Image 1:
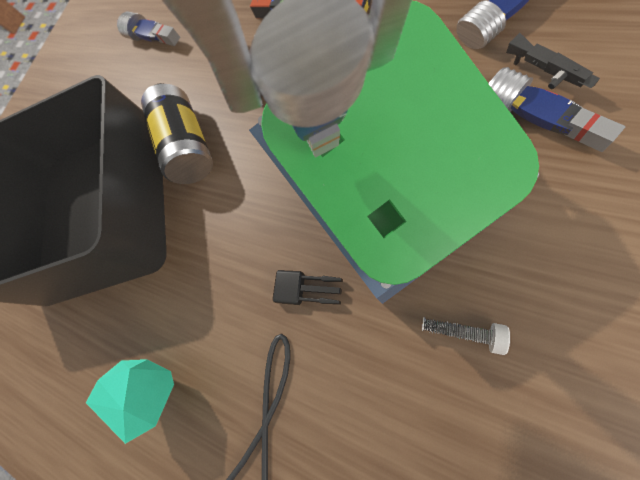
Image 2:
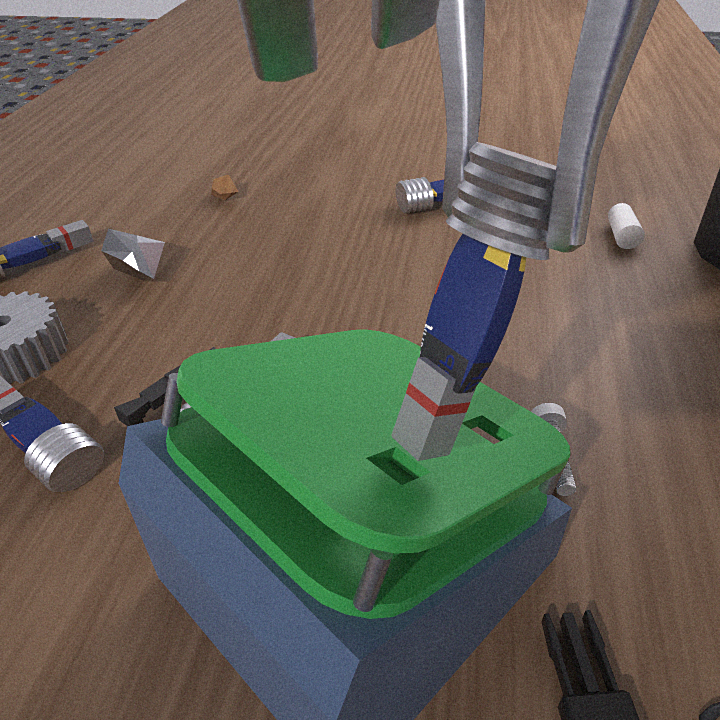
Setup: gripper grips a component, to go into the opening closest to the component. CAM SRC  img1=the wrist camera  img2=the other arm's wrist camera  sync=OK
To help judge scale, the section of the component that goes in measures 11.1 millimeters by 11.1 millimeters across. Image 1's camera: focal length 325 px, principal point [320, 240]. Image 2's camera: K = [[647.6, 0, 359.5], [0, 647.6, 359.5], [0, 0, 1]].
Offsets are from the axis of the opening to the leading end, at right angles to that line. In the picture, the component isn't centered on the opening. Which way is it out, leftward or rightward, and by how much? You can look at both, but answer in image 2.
Rightward, 3.5 mm
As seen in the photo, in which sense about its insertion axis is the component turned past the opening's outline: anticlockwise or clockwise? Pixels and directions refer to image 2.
clockwise
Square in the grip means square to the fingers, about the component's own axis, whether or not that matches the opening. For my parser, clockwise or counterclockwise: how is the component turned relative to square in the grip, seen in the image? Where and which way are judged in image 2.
counterclockwise
